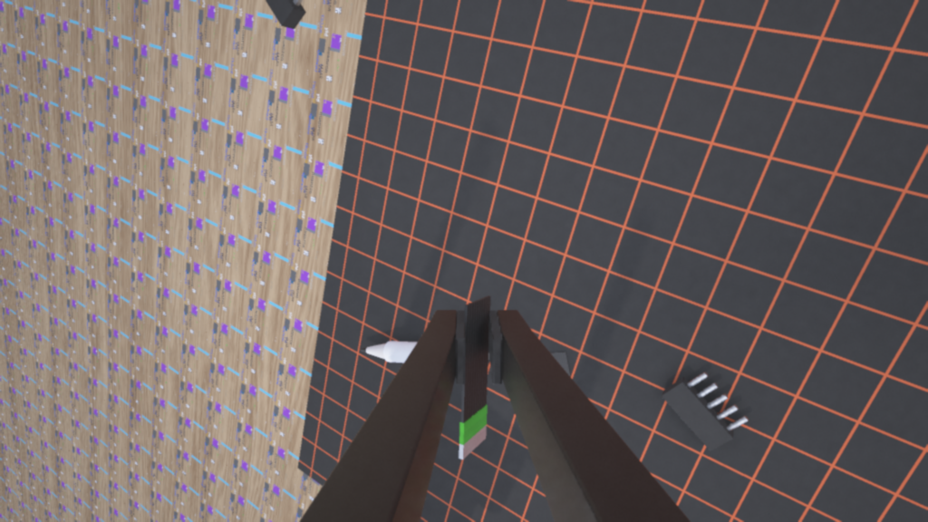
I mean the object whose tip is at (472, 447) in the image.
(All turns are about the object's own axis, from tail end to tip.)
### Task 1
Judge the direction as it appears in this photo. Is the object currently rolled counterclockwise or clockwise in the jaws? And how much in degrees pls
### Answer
29° clockwise
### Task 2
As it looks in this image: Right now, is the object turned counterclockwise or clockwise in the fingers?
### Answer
Clockwise
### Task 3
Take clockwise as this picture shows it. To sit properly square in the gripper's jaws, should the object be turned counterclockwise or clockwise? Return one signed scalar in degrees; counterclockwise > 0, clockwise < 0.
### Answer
29
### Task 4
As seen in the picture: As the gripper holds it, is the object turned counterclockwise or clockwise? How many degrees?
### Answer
29° clockwise
